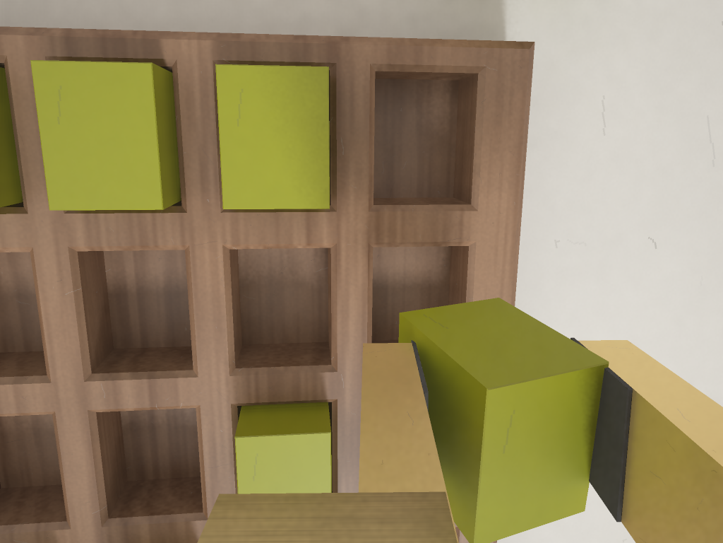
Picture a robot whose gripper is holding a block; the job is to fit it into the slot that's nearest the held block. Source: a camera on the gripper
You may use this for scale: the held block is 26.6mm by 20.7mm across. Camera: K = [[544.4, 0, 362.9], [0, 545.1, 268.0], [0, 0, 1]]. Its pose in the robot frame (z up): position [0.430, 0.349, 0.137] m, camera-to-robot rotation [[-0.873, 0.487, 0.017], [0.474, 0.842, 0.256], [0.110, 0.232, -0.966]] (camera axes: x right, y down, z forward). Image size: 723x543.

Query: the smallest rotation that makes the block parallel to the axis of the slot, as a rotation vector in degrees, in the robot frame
[11, 11, 0]
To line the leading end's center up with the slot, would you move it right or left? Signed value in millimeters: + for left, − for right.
-0.2
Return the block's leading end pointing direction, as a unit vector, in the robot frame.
[0.19, -0.19, -0.96]
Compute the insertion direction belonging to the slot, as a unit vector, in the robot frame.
[0.00, 0.00, -1.00]
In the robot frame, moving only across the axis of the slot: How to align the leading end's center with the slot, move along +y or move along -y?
-y
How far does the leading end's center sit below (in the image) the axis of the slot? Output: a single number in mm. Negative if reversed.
4.5
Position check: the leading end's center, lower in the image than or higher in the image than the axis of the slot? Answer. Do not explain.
lower
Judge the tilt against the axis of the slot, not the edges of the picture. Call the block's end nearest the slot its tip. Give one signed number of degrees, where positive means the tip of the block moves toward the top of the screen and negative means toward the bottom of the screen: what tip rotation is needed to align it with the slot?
-4.5
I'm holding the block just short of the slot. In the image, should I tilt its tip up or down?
Down
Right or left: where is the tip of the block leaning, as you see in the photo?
left
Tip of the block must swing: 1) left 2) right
2
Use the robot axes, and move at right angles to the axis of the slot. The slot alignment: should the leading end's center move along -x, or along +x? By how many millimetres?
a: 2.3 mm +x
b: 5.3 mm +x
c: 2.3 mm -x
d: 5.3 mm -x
c
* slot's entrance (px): (420, 307)
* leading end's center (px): (446, 369)
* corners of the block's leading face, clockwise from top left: (398, 312), (498, 297), (487, 418), (395, 441)
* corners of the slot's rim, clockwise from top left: (373, 248), (470, 247), (464, 362), (372, 365)
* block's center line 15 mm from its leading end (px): (491, 411)
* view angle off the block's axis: 41.2 degrees
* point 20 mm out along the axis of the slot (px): (442, 337)
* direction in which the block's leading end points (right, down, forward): [-0.36, -0.29, 0.88]
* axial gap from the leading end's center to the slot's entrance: 25.1 mm
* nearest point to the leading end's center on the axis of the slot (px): (448, 347)
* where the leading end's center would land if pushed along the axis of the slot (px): (419, 325)
